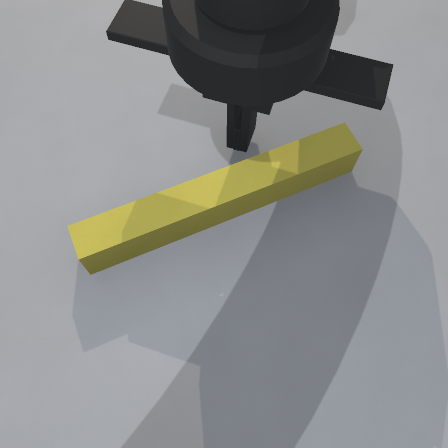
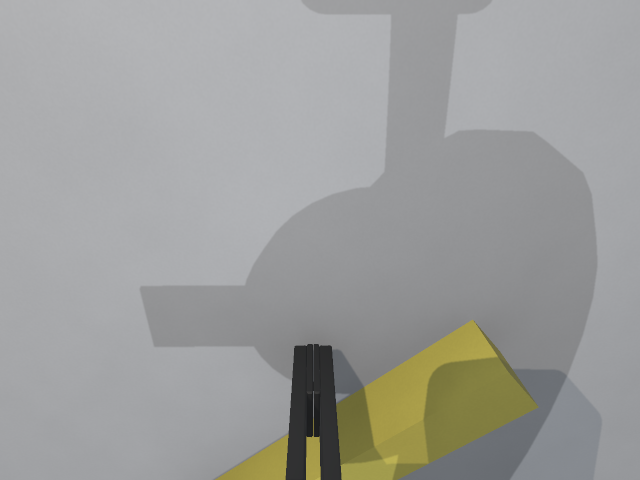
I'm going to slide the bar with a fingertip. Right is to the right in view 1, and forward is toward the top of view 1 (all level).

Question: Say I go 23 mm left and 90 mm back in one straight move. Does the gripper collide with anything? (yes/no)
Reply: yes
